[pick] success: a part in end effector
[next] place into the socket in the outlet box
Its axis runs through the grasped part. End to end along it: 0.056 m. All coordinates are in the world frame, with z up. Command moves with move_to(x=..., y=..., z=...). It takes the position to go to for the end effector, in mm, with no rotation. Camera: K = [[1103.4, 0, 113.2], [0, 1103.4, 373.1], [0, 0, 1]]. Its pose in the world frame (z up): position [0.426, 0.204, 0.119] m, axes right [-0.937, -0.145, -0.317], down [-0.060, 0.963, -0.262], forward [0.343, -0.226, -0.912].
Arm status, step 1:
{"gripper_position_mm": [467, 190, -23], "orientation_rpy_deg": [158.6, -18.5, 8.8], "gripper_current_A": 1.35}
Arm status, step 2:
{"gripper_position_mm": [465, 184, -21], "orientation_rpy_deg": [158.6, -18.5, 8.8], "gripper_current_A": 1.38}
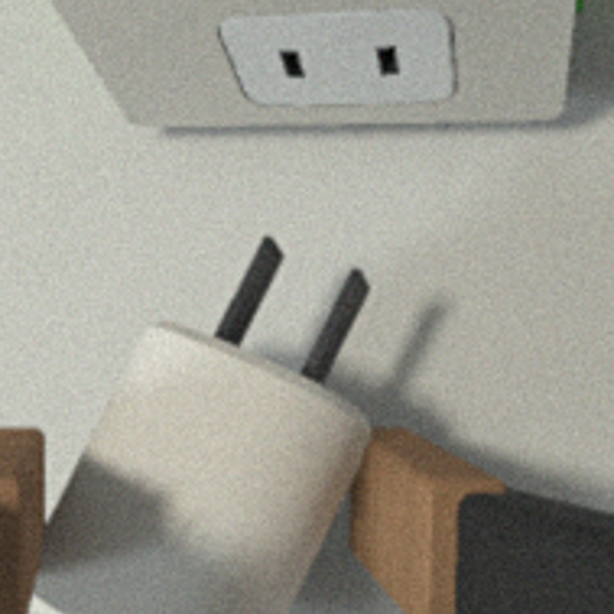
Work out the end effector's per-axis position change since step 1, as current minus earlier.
[-2, -6, 2]
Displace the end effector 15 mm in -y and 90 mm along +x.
move_to(x=555, y=169, z=-21)
